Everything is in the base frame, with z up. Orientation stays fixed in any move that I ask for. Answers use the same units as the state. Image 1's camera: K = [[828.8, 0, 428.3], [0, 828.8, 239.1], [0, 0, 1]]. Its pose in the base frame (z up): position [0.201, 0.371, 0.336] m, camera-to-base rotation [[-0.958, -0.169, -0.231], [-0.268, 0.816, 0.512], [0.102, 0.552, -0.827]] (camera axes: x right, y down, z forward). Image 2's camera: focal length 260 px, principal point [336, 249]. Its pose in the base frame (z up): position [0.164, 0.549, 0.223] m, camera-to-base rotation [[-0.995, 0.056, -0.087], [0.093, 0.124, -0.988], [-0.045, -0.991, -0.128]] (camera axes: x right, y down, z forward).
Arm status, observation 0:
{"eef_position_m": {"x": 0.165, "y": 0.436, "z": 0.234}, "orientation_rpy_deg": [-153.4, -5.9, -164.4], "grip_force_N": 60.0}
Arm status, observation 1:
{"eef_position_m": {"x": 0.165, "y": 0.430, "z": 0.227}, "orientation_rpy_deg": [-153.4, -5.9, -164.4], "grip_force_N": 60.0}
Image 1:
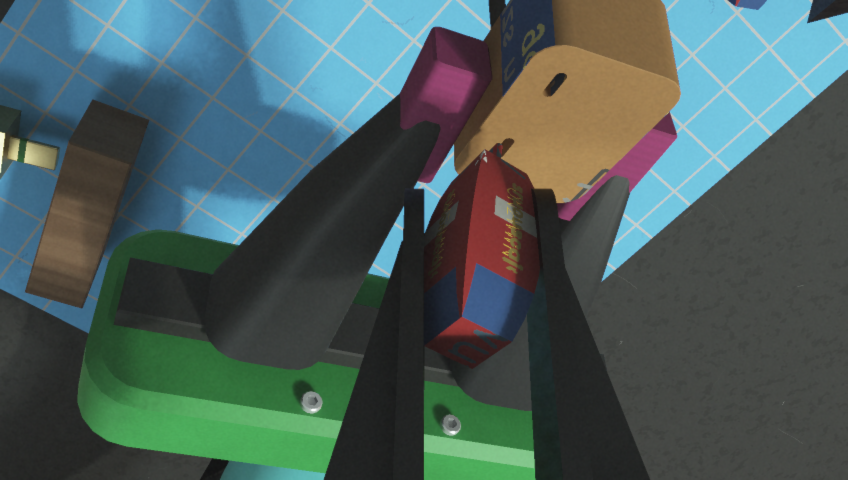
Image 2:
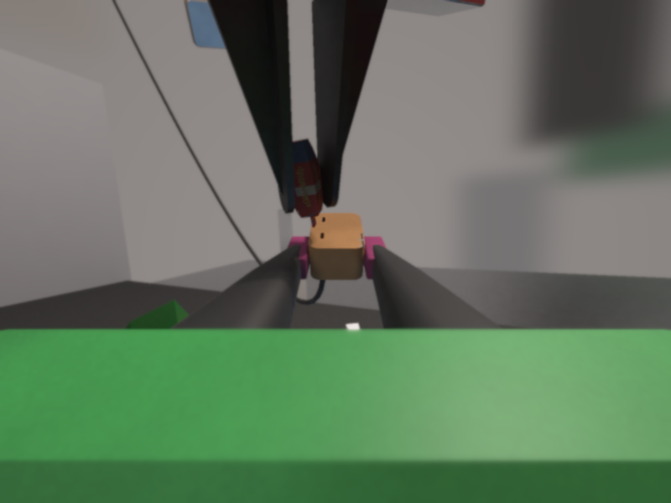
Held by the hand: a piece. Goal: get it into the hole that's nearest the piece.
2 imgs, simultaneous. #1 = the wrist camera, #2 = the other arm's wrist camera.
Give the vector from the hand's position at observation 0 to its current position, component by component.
{"x": 0.000, "y": -0.006, "z": -0.007}
